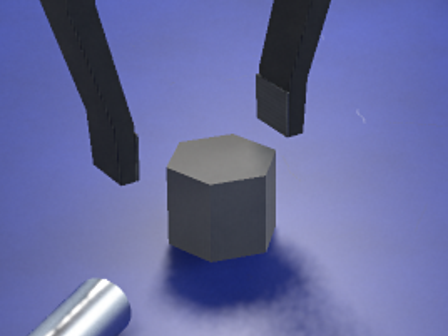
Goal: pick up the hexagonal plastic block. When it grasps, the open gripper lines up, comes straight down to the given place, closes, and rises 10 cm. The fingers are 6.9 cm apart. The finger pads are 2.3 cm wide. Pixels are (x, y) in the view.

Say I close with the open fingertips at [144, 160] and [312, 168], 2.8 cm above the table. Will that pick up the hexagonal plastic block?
Yes
